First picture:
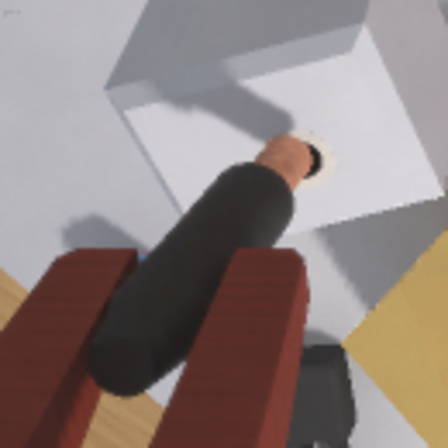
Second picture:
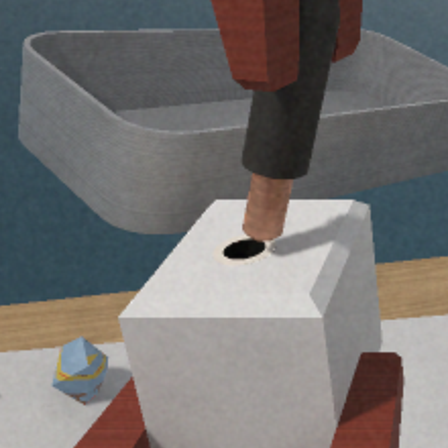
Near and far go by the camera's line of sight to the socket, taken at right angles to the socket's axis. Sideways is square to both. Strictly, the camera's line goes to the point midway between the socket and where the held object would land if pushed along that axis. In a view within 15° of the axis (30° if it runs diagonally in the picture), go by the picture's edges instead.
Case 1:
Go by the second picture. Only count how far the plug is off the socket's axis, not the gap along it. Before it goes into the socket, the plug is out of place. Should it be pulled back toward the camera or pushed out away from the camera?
Pushed out
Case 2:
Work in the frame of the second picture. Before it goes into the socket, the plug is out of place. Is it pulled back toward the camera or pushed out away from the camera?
Pulled back
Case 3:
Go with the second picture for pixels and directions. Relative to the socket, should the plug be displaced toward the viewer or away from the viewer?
Away from the viewer
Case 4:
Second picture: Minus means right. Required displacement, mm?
2.5 mm
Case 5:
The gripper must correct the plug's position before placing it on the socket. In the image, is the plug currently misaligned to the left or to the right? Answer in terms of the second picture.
To the right
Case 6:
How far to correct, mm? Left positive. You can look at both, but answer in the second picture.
2.5 mm
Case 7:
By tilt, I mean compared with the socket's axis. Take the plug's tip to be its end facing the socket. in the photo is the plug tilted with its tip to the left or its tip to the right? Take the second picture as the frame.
left
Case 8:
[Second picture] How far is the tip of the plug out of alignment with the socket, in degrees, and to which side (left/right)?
16.5 degrees, left
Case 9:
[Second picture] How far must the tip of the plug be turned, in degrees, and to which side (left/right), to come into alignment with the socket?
16.5 degrees, right
